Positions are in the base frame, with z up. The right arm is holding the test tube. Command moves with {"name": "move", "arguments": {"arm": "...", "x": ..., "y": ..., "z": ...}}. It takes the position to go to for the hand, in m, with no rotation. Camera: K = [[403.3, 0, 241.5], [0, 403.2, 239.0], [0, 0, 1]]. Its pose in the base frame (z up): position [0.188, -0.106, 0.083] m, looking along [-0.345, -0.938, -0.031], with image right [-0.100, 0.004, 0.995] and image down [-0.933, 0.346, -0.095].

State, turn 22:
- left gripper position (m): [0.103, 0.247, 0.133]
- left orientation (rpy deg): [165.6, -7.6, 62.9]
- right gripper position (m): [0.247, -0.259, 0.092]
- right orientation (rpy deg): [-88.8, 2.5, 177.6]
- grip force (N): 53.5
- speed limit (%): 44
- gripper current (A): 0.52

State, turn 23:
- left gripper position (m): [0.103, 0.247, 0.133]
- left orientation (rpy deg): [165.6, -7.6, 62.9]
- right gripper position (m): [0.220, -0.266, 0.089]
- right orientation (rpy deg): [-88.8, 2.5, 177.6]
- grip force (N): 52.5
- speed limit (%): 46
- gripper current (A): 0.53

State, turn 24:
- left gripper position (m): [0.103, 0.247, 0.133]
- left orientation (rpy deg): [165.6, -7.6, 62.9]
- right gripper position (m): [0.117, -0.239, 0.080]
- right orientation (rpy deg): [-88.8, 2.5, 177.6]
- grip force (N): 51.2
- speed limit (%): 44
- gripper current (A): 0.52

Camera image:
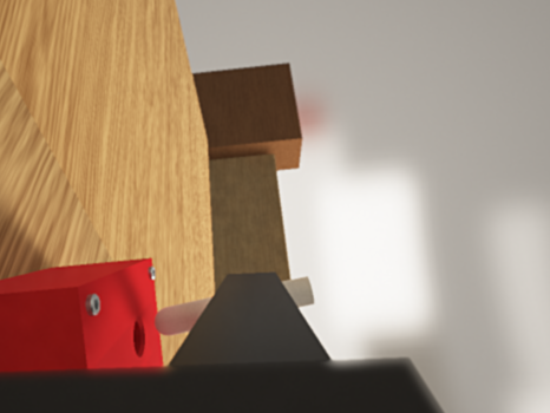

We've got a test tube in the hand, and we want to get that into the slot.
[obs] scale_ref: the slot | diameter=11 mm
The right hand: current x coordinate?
0.117 m
